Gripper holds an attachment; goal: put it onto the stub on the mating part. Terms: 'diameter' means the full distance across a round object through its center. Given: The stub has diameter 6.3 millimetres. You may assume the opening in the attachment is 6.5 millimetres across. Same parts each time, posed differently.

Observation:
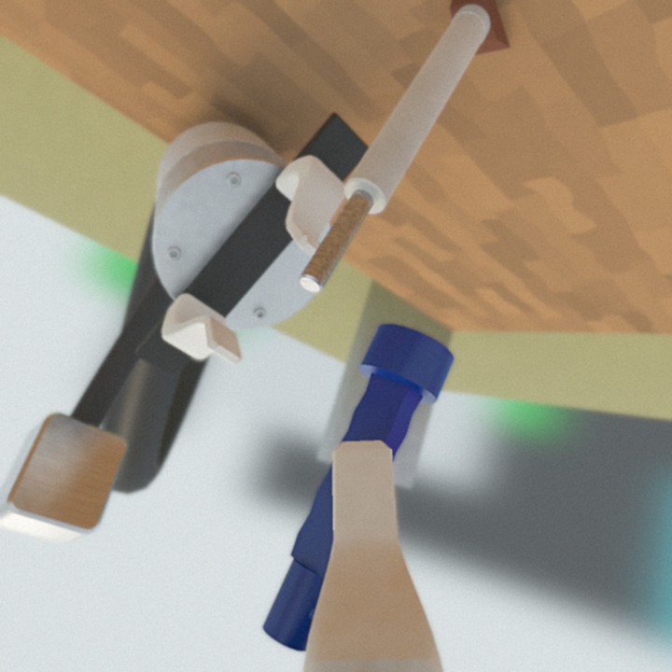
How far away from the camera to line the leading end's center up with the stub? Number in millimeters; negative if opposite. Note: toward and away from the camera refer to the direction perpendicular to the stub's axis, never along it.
10.8

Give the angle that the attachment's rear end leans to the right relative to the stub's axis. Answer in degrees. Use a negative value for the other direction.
3

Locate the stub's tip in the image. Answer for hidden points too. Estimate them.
(309, 285)

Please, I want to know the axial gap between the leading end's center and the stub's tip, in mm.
6.2

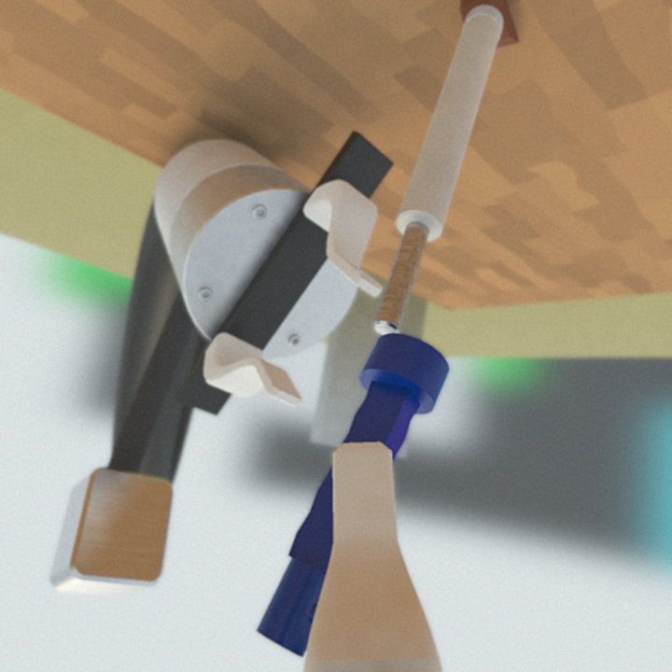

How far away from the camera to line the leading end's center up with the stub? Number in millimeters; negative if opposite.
0.6

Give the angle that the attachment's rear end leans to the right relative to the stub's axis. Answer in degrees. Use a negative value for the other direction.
-8

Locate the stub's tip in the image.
(385, 330)

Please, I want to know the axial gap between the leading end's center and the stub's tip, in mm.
4.7

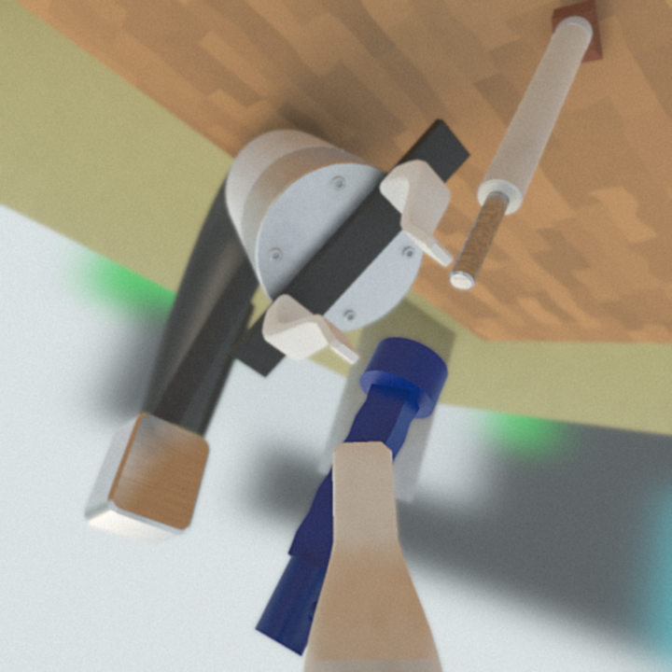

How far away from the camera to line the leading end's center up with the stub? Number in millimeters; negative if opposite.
-4.3

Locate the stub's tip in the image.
(460, 282)

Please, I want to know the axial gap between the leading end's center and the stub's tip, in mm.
23.4

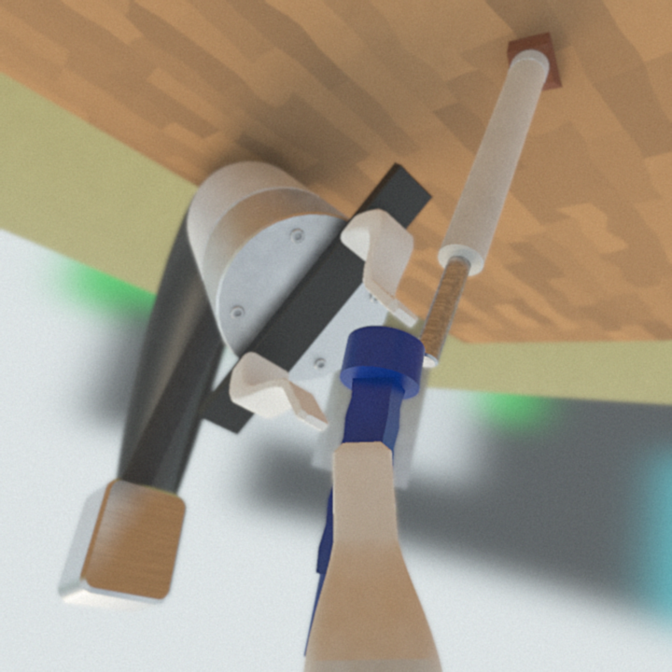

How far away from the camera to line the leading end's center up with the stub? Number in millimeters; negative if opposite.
4.4

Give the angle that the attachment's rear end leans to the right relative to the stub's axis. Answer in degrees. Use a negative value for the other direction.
11

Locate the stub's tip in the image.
(424, 361)

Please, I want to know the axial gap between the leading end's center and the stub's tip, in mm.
1.7

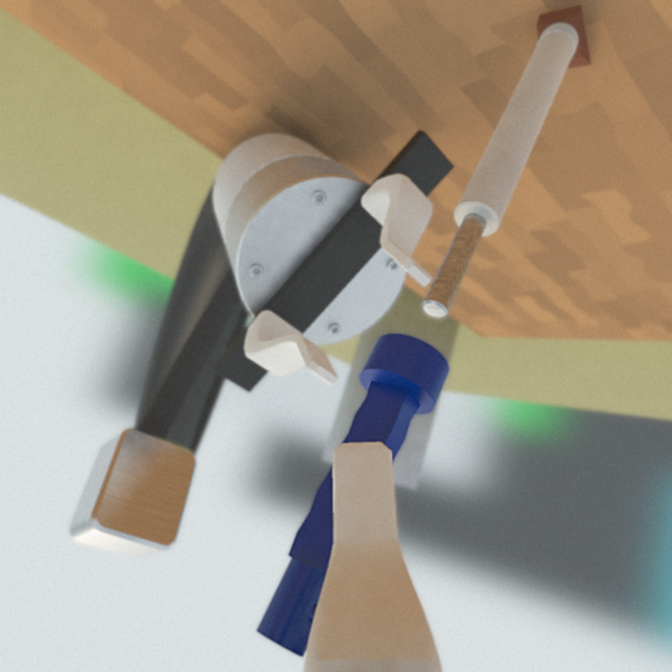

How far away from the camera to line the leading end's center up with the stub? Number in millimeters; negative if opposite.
0.0

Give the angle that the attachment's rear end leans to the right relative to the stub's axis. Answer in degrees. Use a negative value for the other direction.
0

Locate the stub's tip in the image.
(433, 310)

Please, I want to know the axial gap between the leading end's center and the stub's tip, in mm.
13.6

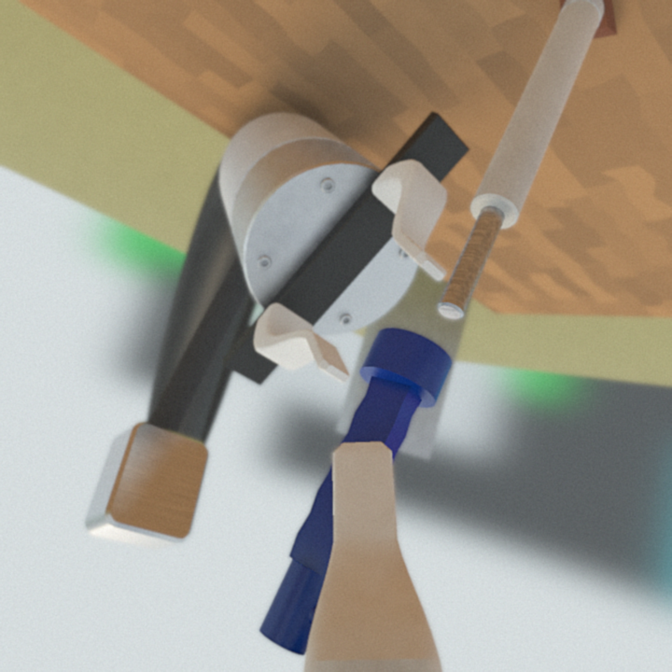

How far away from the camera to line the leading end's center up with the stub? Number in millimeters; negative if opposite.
-0.2

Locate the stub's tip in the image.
(449, 312)

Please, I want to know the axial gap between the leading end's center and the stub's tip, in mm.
11.7

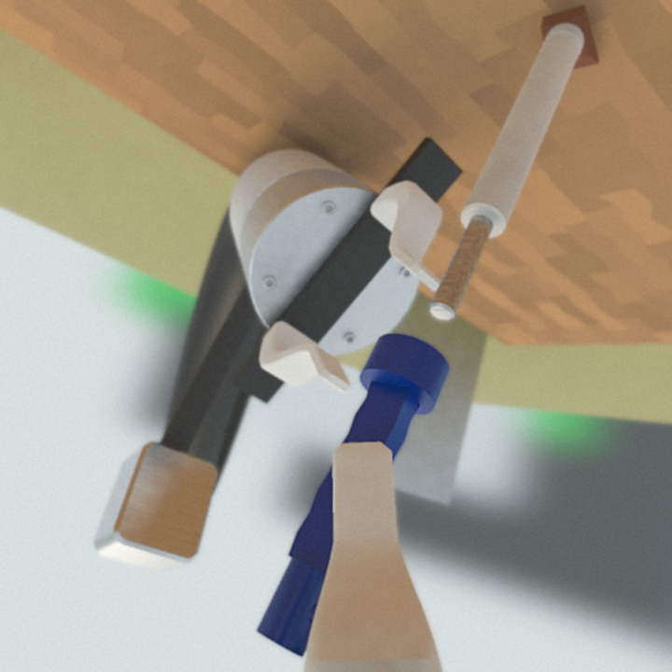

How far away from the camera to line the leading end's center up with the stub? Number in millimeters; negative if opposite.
-0.5

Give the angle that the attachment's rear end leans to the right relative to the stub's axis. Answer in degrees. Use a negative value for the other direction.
0

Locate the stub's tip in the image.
(440, 313)

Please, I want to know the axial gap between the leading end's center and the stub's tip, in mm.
13.4

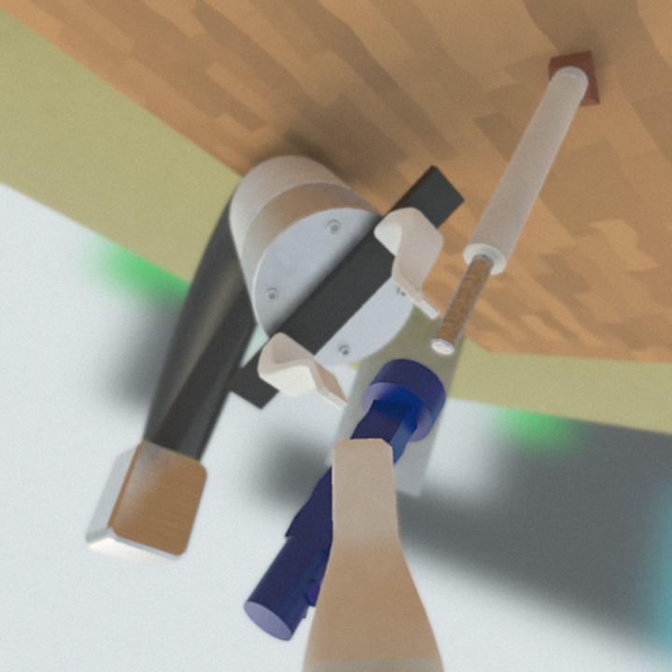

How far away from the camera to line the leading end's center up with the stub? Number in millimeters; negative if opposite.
-1.3

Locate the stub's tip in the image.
(441, 348)

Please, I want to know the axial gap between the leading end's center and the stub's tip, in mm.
12.9
